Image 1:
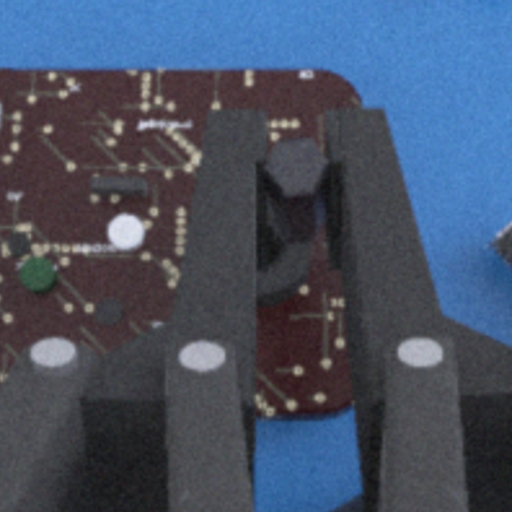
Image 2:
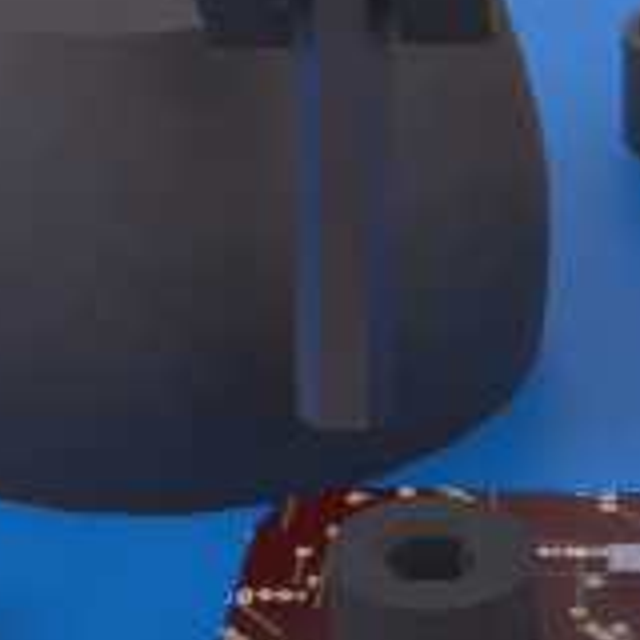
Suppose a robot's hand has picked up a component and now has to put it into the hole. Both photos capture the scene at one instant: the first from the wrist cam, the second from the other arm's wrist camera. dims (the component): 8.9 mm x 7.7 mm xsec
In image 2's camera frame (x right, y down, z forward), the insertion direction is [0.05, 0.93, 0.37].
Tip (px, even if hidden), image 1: (300, 222)
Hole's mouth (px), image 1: (259, 244)
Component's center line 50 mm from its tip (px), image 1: (297, 177)
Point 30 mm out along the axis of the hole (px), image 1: (256, 196)
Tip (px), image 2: (345, 421)
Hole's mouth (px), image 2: (431, 550)
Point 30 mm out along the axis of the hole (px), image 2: (420, 261)
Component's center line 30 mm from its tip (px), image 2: (342, 102)
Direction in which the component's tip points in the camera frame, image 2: [0.01, 0.98, 0.22]
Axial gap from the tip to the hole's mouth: 13.8 mm
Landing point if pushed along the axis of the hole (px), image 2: (352, 549)
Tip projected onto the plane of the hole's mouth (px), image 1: (299, 242)

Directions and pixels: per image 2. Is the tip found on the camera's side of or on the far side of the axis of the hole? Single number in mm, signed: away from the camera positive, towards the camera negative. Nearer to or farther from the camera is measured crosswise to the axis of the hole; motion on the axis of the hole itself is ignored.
0.7

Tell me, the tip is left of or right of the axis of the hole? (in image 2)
Left

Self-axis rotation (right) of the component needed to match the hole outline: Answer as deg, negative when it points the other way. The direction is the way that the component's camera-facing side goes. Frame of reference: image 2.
-5

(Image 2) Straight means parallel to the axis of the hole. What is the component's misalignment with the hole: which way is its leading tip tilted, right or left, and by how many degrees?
Left, 2 degrees

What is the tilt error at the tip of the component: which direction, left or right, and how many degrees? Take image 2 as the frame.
Left, 2°

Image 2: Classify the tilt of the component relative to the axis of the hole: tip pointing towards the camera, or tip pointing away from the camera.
Towards

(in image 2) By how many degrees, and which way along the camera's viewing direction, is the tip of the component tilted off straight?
9° toward the camera

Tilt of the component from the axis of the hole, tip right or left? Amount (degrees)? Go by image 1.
Right, 1°

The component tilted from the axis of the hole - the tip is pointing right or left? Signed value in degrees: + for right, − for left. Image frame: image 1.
1
